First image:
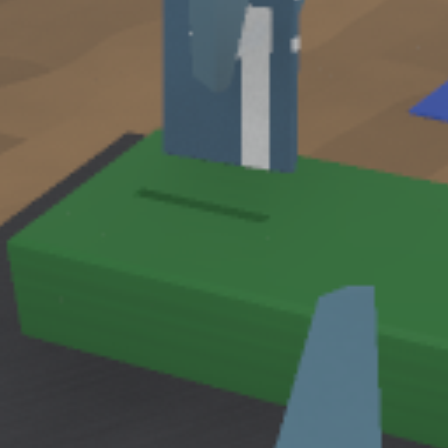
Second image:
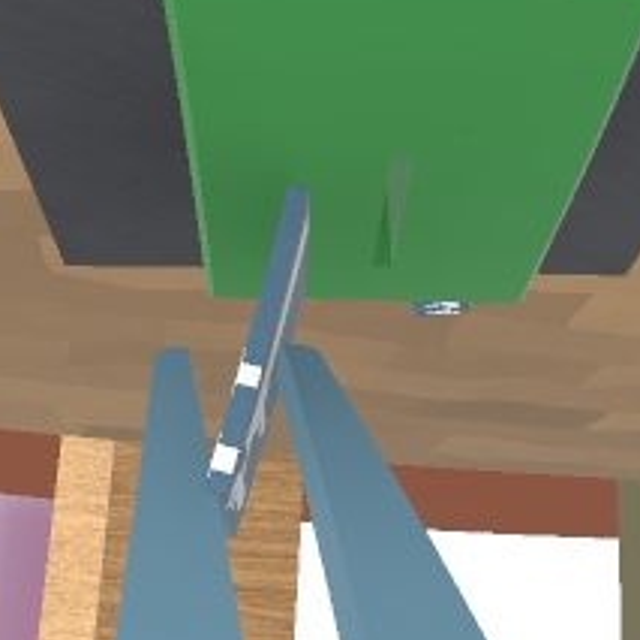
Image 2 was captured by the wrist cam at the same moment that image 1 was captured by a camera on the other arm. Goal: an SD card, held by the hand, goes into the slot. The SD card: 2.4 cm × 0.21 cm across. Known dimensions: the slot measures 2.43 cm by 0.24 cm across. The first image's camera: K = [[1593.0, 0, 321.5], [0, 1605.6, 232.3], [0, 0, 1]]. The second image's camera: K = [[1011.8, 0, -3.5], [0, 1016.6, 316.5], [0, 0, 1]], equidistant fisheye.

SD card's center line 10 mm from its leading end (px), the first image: (229, 101)
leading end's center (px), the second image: (299, 238)
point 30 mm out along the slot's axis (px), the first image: (182, 27)

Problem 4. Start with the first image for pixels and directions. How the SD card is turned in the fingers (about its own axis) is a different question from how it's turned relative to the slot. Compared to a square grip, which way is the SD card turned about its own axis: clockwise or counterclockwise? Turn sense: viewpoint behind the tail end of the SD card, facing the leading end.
counterclockwise
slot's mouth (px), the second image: (392, 217)

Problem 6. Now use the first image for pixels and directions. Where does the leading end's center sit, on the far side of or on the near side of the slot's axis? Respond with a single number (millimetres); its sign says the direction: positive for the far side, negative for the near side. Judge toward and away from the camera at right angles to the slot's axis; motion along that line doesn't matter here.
9.2

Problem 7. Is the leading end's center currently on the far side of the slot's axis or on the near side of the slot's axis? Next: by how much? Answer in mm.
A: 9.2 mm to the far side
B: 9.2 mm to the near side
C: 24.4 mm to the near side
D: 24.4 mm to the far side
A
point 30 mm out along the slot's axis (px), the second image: (398, 483)

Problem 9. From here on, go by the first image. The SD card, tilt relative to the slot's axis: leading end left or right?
left
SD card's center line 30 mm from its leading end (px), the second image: (226, 498)
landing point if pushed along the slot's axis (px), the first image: (229, 175)

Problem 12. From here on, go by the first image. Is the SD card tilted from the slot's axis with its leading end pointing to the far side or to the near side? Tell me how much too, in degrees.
near side, 12°

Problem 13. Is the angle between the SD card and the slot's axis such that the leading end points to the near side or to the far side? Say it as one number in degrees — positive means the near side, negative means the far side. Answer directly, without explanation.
12
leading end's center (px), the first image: (228, 162)
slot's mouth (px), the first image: (200, 205)
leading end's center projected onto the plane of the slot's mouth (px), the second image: (299, 219)
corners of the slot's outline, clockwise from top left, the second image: (391, 157), (415, 158), (391, 267), (372, 266)

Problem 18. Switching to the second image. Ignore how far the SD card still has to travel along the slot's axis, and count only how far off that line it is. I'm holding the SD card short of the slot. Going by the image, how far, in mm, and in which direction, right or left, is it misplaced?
10.6 mm, left

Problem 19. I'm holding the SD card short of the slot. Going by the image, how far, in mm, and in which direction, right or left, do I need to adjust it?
10.6 mm, right
